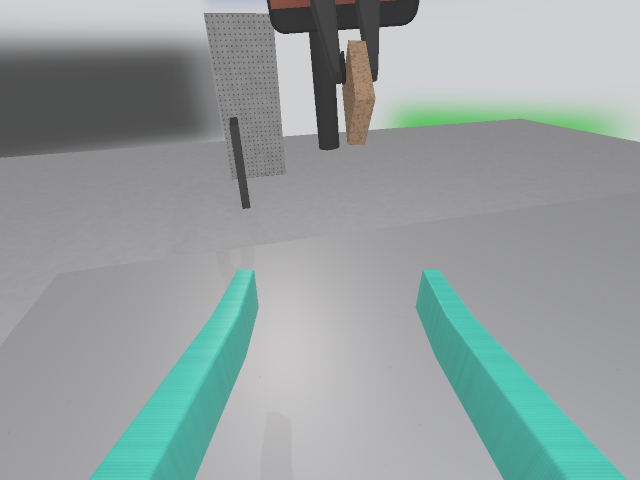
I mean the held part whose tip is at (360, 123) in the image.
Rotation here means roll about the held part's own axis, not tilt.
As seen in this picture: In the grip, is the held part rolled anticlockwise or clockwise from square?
Clockwise
